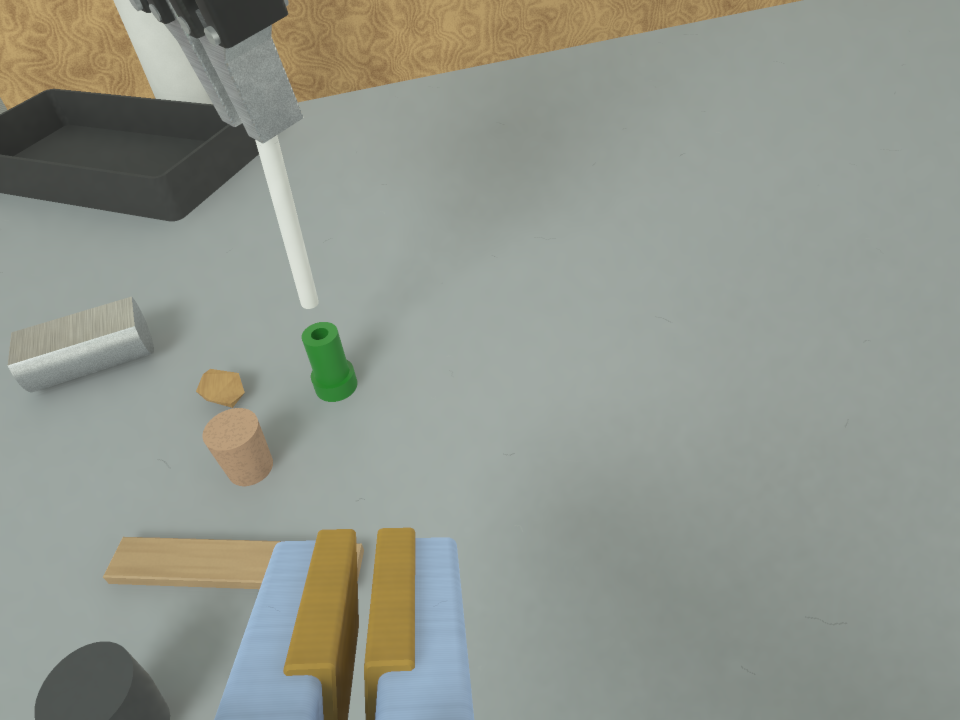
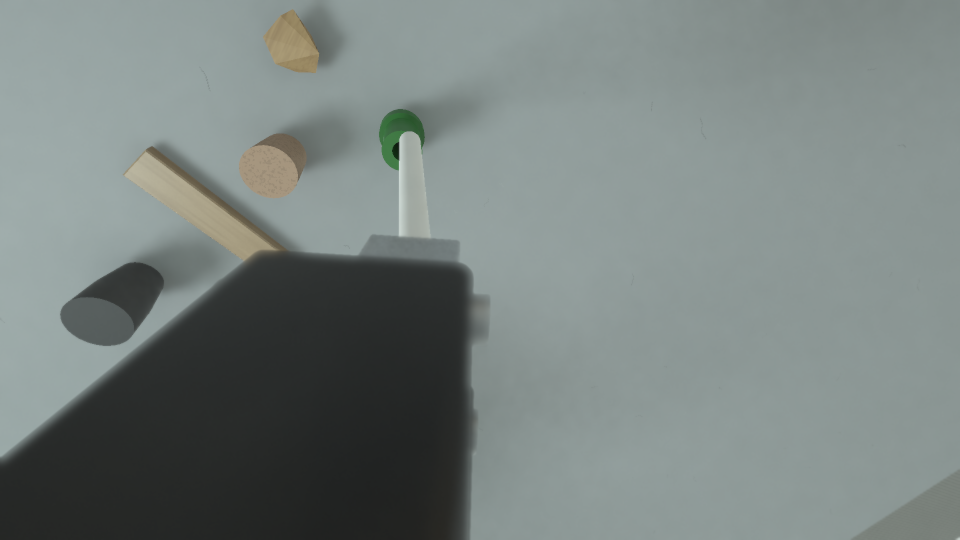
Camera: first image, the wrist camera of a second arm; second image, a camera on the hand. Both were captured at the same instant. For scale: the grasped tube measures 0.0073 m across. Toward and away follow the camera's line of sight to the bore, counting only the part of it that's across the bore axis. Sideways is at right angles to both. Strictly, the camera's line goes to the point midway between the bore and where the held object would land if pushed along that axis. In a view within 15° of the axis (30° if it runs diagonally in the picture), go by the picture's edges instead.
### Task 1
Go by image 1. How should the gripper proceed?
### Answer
Tilt the grasped tube's rear end 2 degrees left and 6 degrees farther from the camera, pivoting on its tip. Move the grasped tube 7 mm closer to the camera. Then guide it straight in.

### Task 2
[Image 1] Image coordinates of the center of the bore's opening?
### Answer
[319, 333]

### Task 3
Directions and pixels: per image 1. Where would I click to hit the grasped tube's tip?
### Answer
[309, 302]

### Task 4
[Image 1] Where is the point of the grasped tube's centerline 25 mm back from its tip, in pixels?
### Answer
[297, 256]

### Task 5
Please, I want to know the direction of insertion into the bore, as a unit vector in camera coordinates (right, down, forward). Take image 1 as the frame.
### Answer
[0.07, 0.71, 0.70]

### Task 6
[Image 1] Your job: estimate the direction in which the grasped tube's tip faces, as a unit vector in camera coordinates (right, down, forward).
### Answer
[0.00, 0.66, 0.75]

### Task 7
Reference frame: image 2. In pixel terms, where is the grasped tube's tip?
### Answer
[409, 141]

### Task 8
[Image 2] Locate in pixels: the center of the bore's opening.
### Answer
[402, 151]

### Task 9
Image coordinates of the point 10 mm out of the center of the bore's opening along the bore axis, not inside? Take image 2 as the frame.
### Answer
[402, 158]

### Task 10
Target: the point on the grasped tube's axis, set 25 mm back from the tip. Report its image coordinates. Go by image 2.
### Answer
[411, 170]

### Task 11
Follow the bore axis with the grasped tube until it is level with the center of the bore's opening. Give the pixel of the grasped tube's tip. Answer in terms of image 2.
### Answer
[409, 133]

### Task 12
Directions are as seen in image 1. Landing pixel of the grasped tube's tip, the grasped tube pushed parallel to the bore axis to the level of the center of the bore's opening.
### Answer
[316, 323]
